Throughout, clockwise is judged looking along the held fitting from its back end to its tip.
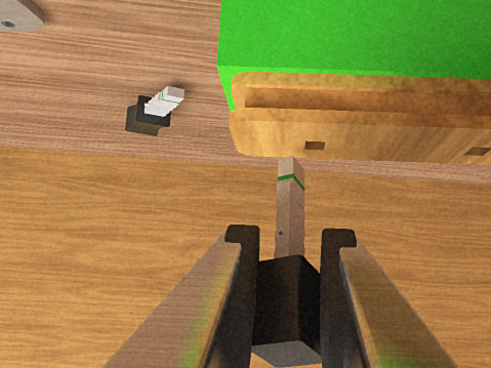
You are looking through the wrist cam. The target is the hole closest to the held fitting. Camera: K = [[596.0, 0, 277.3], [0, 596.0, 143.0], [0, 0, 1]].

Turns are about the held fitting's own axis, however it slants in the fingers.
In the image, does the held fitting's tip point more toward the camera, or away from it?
away
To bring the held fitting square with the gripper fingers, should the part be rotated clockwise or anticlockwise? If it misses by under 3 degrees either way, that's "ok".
clockwise
